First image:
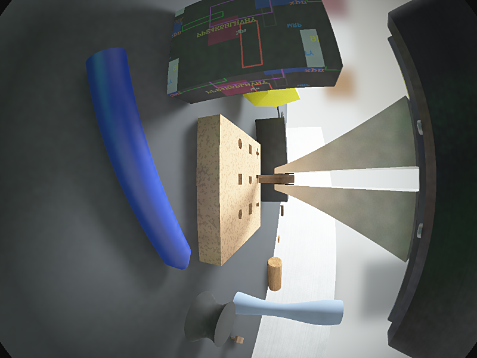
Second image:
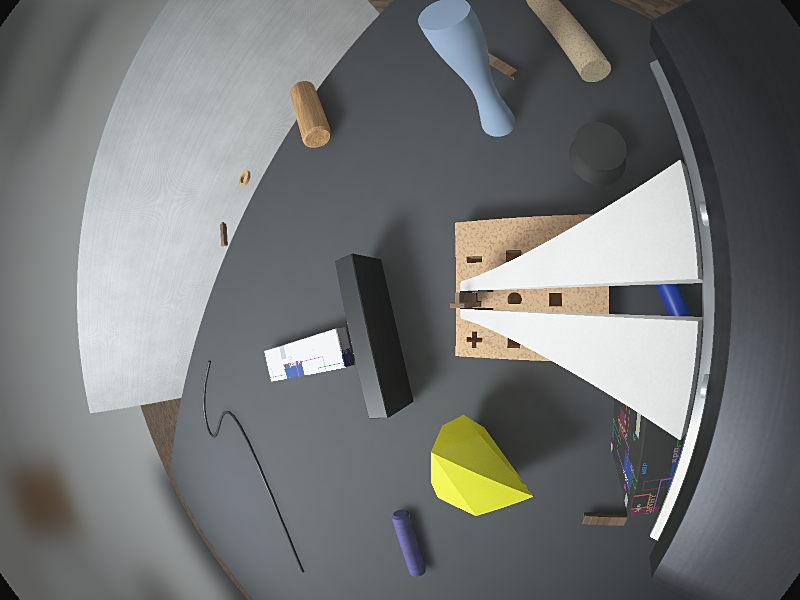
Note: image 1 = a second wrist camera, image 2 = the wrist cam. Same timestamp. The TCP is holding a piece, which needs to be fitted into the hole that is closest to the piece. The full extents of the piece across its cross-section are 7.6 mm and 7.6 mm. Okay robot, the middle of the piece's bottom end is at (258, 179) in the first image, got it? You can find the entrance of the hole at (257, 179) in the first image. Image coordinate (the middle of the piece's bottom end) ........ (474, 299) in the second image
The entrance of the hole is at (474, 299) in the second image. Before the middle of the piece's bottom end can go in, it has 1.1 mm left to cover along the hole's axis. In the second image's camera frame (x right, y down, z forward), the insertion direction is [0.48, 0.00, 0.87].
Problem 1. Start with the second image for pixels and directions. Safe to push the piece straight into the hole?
Yes. It's lined up and straight, so guide it straight in.
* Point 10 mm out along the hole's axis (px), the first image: (268, 179)
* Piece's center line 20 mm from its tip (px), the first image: (280, 178)
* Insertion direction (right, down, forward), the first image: [-0.94, 0.00, 0.34]
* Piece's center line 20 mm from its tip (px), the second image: (464, 300)
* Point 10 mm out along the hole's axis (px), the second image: (470, 299)
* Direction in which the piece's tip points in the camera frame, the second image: [0.48, 0.00, 0.87]
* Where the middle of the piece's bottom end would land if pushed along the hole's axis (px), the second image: (474, 299)
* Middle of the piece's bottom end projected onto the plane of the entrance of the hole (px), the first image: (257, 179)
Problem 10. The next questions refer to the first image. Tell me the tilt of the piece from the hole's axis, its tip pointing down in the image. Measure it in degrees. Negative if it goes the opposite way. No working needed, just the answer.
0
